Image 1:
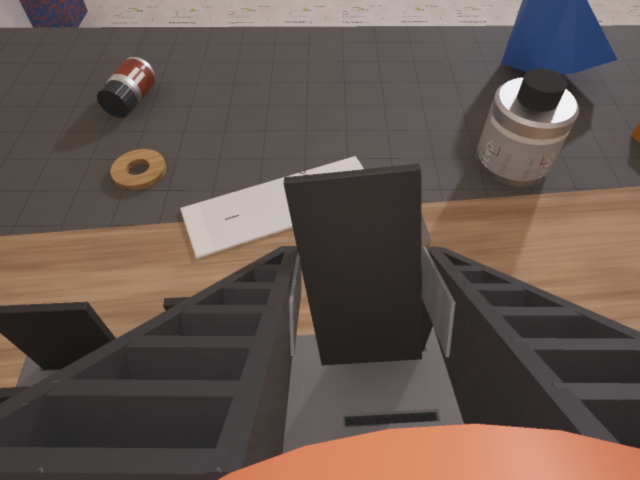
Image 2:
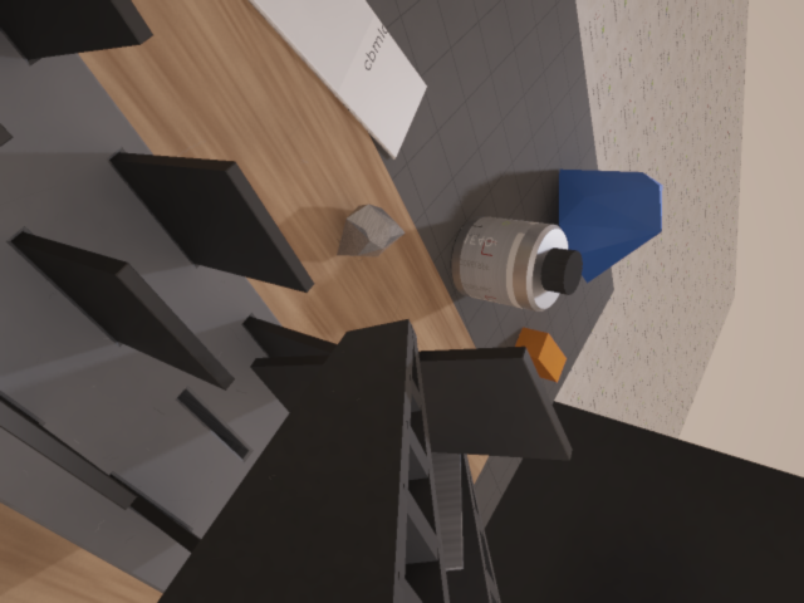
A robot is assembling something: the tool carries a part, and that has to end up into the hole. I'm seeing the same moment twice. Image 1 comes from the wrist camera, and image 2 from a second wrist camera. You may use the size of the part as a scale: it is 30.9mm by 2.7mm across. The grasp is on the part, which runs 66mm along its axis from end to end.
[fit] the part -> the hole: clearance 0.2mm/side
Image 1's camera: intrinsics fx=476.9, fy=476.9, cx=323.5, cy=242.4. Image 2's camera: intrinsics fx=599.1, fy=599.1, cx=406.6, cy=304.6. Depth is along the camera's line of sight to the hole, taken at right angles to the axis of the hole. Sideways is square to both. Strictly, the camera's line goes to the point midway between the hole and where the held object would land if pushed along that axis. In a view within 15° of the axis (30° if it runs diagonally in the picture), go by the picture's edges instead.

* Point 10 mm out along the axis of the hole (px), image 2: (240, 438)
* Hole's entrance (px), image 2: (217, 426)

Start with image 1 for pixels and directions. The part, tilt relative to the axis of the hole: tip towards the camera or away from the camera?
Towards
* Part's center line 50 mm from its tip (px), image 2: (470, 406)

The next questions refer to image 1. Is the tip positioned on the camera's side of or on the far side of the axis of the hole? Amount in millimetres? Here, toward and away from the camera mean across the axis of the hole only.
Far side, 7.7 mm
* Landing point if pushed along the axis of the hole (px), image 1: (366, 387)

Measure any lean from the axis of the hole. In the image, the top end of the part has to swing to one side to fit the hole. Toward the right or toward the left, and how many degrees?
Toward the right, 11°

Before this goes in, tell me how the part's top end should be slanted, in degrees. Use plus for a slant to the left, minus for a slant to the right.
-11°
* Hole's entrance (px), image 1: (391, 418)
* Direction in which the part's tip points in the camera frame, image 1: [0.13, 0.78, 0.61]

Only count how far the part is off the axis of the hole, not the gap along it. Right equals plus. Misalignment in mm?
-10.8 mm

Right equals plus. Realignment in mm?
10.8 mm

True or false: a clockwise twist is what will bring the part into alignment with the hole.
False

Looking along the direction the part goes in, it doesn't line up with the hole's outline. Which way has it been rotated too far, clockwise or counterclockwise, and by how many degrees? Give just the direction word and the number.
clockwise 3
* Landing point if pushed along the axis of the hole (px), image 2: (229, 378)
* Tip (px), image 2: (287, 404)

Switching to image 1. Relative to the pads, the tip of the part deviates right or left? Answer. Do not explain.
Right
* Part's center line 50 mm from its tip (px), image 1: (357, 230)
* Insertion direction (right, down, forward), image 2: [-0.78, -0.19, 0.59]
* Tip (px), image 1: (371, 359)
